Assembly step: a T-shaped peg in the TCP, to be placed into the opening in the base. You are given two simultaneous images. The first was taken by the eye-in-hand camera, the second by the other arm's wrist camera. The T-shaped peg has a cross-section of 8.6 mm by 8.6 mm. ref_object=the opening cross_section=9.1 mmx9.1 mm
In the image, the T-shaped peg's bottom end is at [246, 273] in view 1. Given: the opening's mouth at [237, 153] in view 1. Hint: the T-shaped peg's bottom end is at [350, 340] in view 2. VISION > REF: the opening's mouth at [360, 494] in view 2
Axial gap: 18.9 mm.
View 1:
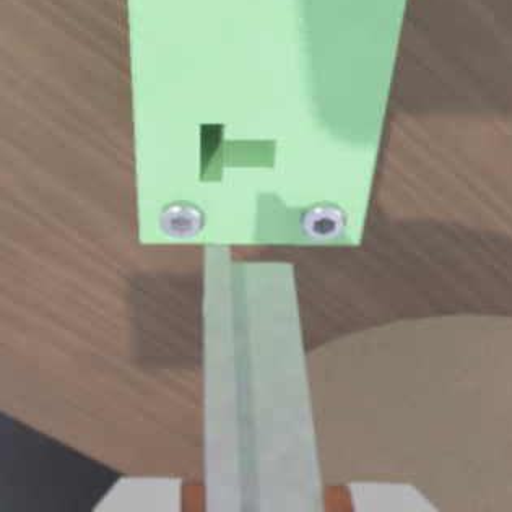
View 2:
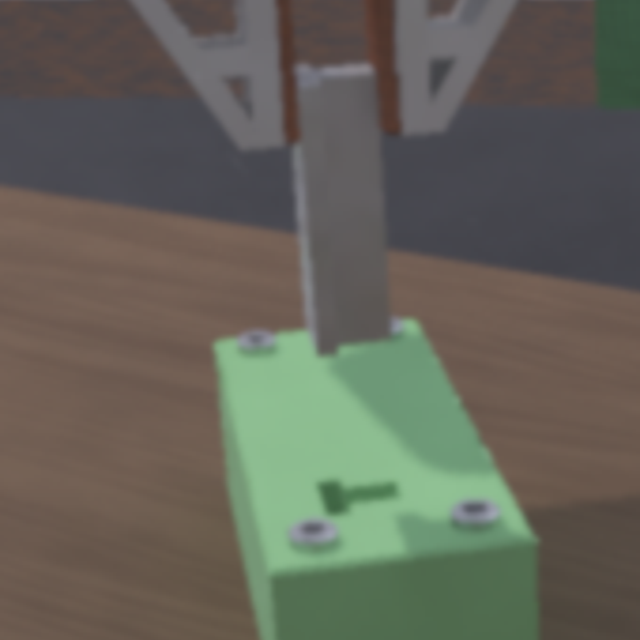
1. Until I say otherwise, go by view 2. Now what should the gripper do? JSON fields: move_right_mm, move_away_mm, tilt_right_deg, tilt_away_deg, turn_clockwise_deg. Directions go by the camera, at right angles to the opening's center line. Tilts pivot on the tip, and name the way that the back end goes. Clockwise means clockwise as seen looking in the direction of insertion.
{"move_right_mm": 0.0, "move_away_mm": 0.2, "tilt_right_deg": 0, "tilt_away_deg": 0, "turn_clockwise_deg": 0}
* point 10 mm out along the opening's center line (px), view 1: [242, 211]
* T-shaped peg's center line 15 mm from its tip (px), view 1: [255, 407]
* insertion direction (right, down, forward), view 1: [0.04, -0.59, 0.80]
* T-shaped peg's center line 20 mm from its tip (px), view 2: [338, 165]
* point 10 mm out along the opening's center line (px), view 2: [355, 414]
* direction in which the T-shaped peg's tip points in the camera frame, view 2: [0.04, 0.93, 0.38]
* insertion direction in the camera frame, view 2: [0.03, 0.93, 0.37]
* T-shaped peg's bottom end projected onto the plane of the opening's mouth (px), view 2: [360, 495]
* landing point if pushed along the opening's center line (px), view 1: [237, 155]

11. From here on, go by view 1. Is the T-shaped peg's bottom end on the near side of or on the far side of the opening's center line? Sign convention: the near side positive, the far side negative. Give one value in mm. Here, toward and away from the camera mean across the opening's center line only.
0
